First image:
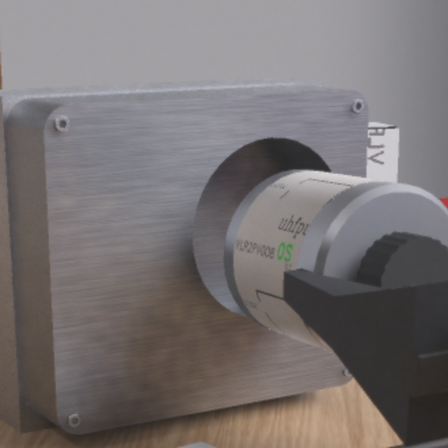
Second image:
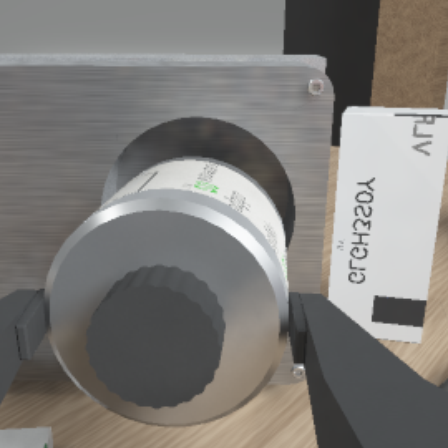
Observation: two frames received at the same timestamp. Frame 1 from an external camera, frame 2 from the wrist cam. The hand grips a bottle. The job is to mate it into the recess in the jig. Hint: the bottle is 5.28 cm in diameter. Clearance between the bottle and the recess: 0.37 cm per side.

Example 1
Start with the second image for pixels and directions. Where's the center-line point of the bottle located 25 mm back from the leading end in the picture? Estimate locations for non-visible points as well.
[183, 273]
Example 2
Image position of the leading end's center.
[195, 246]
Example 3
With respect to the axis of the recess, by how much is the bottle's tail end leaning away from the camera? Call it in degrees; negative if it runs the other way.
-1
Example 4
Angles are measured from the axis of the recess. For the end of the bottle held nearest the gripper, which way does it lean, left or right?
left
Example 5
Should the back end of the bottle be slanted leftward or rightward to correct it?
It should be slanted rightward.
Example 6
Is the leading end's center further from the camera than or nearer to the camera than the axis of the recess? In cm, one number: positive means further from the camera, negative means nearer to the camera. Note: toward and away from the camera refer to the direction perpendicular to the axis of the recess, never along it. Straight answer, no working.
0.5
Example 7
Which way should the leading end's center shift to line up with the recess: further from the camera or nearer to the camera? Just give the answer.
nearer
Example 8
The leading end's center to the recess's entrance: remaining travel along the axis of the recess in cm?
1.3 cm
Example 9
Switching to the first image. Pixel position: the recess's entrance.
[270, 229]
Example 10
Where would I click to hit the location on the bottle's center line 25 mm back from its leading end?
[333, 261]
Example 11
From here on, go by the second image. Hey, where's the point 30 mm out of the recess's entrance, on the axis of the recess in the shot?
[192, 247]
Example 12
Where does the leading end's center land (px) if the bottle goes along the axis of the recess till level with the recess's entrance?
[197, 232]
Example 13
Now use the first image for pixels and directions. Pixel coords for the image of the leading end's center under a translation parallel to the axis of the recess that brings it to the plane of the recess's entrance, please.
[269, 244]
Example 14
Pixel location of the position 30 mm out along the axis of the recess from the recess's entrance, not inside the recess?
[323, 243]
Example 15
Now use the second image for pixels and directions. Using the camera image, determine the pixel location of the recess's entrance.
[197, 216]
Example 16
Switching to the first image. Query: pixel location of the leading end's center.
[292, 251]
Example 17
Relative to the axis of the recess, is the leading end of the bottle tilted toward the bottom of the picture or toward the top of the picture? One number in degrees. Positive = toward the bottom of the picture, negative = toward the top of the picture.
1
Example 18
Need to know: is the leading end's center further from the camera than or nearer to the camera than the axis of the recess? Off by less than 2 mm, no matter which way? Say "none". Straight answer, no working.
none
